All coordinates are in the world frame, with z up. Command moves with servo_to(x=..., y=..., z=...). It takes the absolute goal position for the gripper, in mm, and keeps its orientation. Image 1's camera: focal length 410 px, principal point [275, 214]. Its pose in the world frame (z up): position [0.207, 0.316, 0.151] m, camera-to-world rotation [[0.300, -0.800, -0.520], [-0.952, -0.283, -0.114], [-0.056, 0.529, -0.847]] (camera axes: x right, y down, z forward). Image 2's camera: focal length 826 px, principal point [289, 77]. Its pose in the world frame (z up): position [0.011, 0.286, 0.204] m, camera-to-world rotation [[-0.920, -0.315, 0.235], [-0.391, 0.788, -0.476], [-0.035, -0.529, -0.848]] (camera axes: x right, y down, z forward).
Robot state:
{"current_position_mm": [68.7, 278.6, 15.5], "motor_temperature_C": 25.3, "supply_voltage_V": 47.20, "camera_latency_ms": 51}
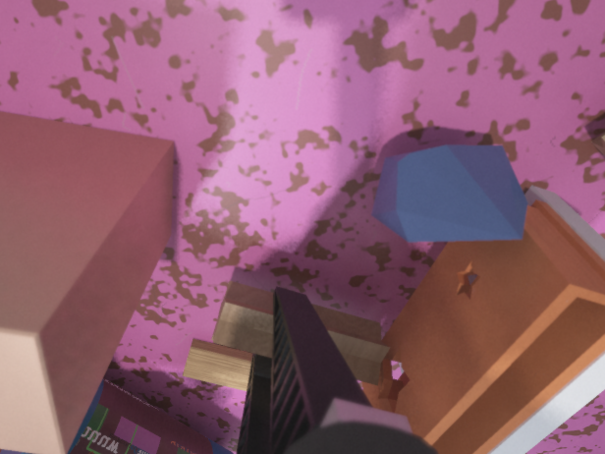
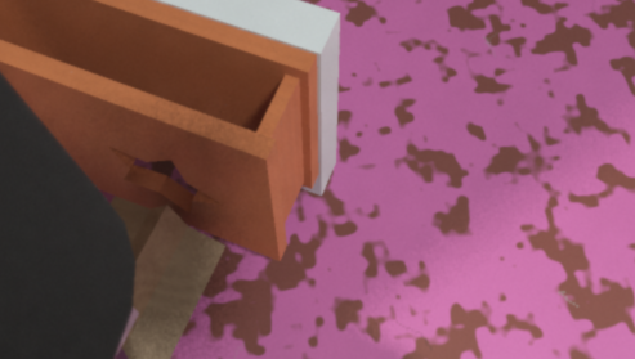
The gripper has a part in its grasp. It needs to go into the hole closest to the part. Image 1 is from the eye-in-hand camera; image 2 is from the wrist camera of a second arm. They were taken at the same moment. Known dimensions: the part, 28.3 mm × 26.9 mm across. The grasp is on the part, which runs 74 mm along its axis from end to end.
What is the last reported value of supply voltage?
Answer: 47.20 V
